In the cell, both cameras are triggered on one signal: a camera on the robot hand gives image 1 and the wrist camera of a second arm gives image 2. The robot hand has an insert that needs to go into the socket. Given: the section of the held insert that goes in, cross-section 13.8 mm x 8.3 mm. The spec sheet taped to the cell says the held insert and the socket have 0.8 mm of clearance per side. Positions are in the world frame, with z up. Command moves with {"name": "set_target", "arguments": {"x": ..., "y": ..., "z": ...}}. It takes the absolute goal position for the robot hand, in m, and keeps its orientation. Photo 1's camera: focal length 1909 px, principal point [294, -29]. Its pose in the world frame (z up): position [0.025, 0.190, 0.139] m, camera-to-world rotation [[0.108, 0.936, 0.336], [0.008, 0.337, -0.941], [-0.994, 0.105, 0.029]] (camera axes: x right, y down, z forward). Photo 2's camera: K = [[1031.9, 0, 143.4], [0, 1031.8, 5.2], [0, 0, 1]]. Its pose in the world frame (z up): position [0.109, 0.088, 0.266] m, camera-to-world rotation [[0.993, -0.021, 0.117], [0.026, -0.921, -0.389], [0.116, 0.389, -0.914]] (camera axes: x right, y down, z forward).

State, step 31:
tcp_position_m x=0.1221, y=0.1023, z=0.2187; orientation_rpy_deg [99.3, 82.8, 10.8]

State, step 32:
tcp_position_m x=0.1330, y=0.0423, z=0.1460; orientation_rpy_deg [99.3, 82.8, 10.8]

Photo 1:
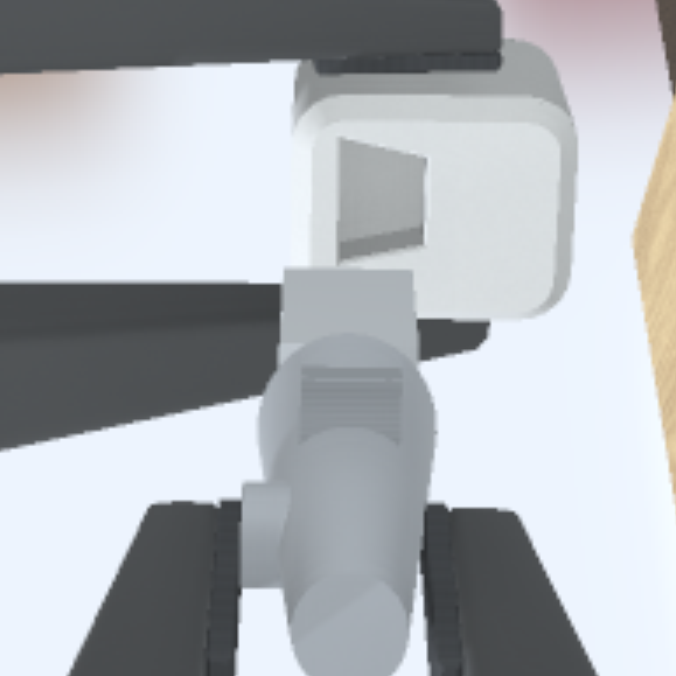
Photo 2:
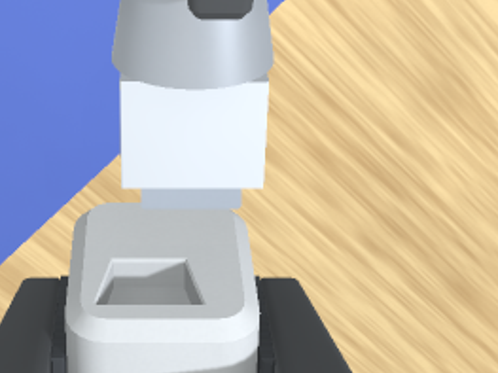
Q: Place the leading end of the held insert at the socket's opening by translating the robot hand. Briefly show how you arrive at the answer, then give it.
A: Now at x=0.1330, y=0.0423, z=0.1460
Move by x=-0.0046, y=-0.0193, z=-0.0056
x: 0.1330 - 0.0046 = 0.1284
y: 0.0423 - 0.0193 = 0.0230
z: 0.1460 - 0.0056 = 0.1404
Answer: {"name": "set_target", "arguments": {"x": 0.1284, "y": 0.0230, "z": 0.1404}}

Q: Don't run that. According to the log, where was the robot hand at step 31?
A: x=0.1221, y=0.1023, z=0.2187
